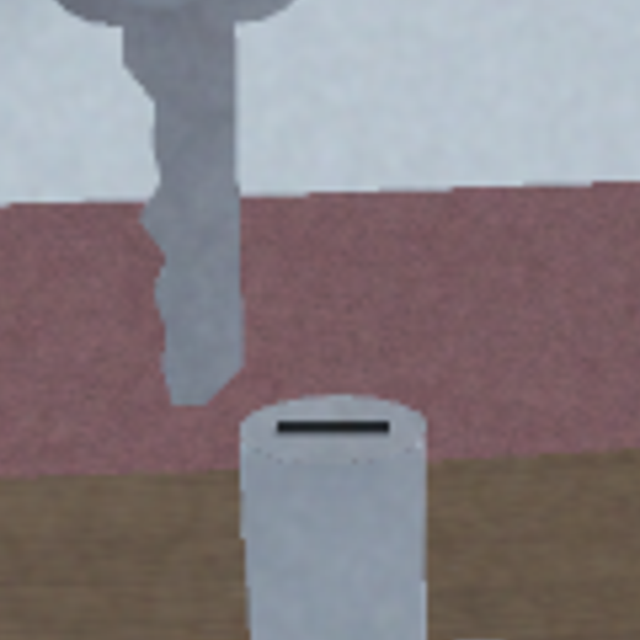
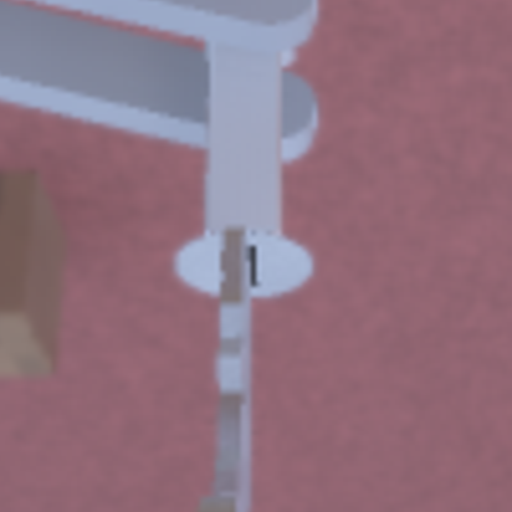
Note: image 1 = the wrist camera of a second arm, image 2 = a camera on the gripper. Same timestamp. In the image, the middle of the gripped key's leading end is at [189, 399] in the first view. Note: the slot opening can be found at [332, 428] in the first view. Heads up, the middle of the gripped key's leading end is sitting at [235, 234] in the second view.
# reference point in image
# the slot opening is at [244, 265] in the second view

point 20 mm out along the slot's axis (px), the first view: [325, 171]
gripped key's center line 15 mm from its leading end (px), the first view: [182, 207]
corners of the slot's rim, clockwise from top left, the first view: [277, 423], [389, 422], [389, 434], [274, 435]
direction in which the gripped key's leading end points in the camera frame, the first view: [0.00, 0.98, 0.22]
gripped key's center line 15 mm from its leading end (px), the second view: [233, 376]
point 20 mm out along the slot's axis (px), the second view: [241, 444]
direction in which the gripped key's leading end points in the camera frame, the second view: [-0.01, -0.83, 0.55]
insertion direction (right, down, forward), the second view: [0.00, -0.82, 0.57]
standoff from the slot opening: 2.6 mm
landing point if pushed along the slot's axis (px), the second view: [235, 212]
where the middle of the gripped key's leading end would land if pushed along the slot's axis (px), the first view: [191, 431]
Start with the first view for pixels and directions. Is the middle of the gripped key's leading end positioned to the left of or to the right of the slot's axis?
left
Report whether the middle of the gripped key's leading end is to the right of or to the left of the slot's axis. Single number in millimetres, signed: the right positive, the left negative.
-10.7
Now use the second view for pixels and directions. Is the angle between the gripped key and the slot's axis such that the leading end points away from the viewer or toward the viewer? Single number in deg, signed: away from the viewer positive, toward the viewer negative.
-1
